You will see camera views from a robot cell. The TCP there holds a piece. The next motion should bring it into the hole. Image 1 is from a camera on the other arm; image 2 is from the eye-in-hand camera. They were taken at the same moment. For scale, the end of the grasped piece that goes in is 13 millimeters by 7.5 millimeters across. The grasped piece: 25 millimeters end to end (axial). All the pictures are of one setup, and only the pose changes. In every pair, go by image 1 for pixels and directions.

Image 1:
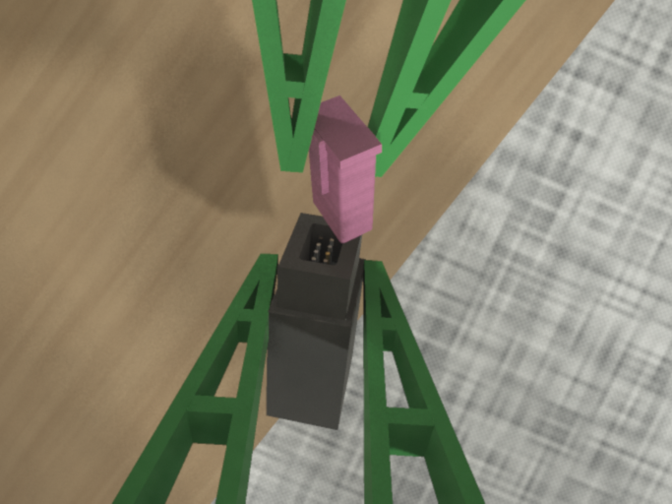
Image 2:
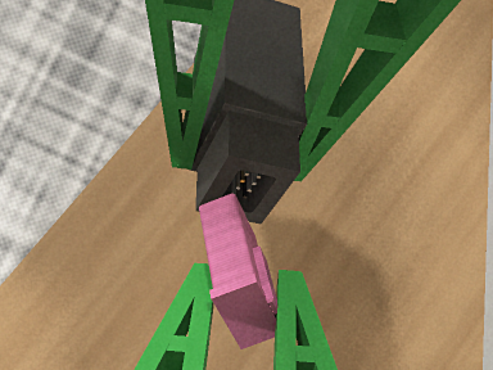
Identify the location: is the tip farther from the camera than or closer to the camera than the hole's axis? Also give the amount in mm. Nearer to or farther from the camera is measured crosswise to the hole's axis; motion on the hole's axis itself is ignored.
Farther, 1.6 mm
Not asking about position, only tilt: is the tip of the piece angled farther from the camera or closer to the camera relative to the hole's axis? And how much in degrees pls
Farther, 18.7°
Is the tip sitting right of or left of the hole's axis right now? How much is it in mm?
Right, 3.3 mm
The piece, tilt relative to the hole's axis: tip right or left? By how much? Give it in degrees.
Right, 4.7°
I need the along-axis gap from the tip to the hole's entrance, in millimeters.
6.5 mm

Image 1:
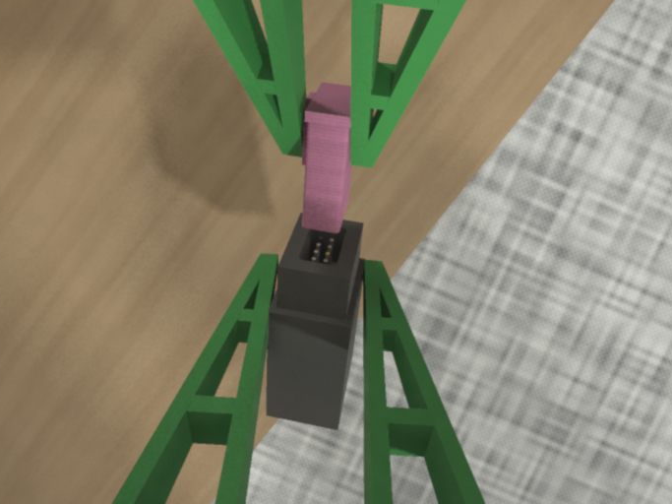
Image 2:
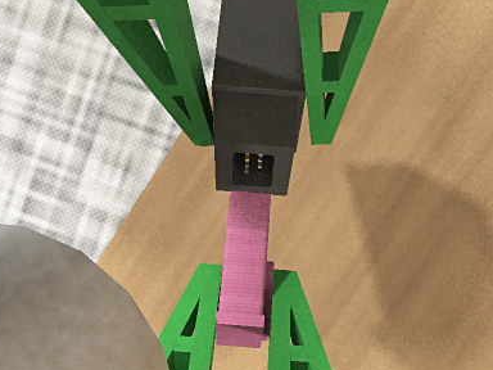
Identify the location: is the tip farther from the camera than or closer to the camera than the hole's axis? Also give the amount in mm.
0.0 mm
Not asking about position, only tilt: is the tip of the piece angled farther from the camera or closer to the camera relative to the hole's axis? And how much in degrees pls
0.0°
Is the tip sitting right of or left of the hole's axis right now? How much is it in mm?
0.0 mm
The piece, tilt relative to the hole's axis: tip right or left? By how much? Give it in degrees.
0.0°
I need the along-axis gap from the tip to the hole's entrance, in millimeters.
7.6 mm

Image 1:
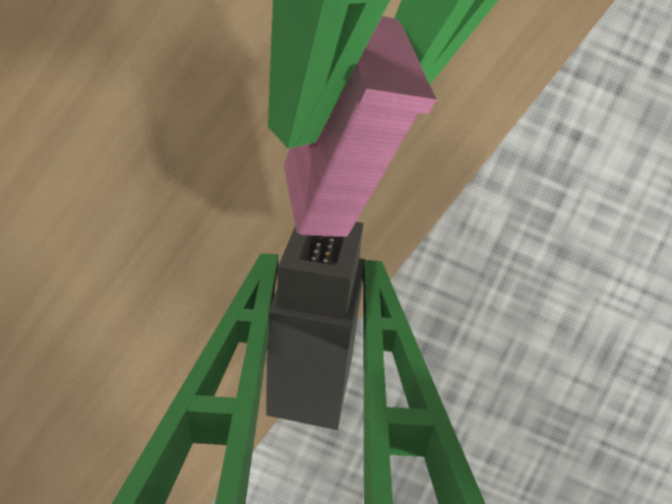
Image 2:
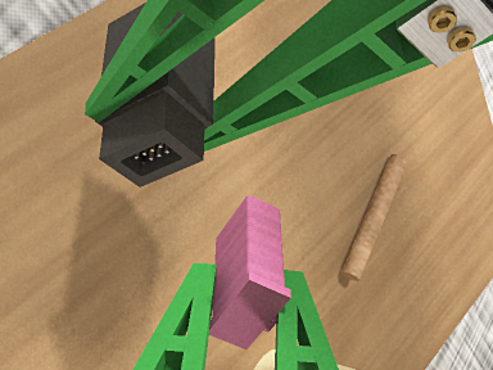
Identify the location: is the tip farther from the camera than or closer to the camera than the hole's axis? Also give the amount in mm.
Closer, 29.2 mm
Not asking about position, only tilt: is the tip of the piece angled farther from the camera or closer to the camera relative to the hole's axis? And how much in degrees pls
Farther, 14.2°
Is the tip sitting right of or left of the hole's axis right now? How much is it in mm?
Left, 2.1 mm
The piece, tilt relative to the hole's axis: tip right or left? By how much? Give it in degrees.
Left, 15.1°
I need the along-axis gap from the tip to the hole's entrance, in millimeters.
29.3 mm
